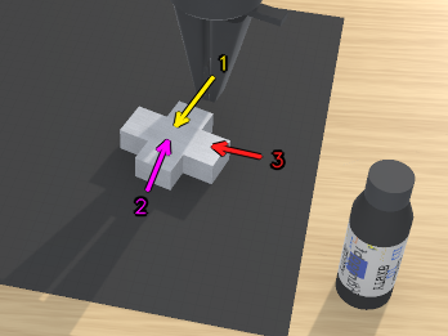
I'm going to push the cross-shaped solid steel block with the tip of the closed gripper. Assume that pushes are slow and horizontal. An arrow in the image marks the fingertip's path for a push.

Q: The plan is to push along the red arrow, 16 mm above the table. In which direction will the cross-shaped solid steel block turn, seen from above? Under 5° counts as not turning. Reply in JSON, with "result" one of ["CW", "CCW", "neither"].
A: {"result": "neither"}
